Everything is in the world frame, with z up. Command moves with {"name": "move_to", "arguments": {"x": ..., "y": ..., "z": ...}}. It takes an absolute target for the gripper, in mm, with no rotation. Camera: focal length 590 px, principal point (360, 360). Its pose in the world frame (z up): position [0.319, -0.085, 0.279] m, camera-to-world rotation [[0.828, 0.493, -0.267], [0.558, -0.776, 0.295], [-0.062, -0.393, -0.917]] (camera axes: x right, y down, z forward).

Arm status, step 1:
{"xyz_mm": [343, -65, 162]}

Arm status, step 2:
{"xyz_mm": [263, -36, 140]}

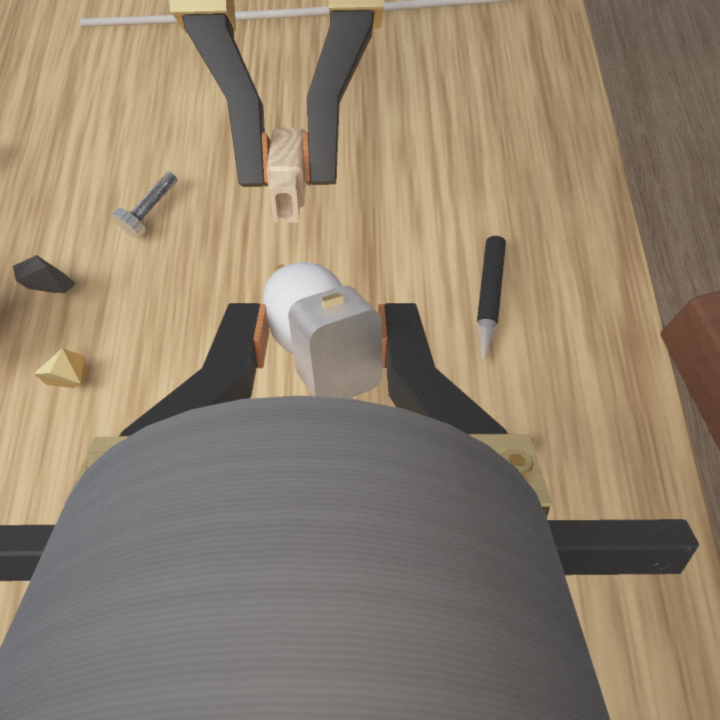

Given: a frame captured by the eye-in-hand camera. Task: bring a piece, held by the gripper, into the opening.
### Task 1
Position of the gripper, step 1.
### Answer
[343, -65, 162]

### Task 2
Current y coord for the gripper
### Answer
-36
